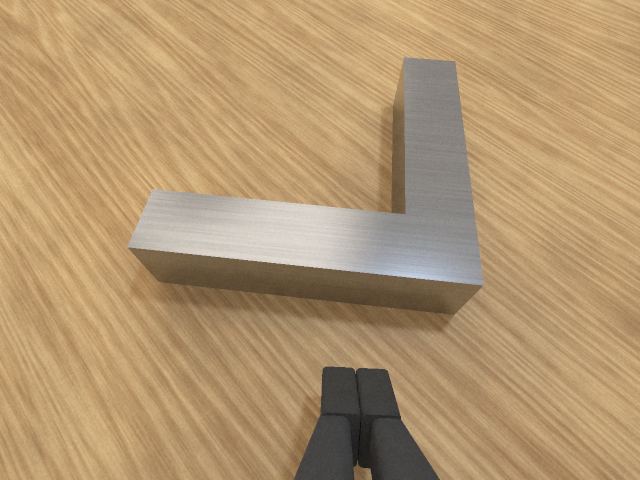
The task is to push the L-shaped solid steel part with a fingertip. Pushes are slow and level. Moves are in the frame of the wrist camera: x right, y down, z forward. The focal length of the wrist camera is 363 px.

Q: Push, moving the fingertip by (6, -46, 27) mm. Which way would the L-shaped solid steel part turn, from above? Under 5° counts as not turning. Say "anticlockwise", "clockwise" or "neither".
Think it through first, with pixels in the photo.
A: The push goes from (353, 391) to (365, 223).
In the photo, it goes mostly up.
The center of mass is at (364, 203).
The push's line passes through the center of mass.
Pushing up, through the center of mass, slides it with almost no turn.
Answer: neither
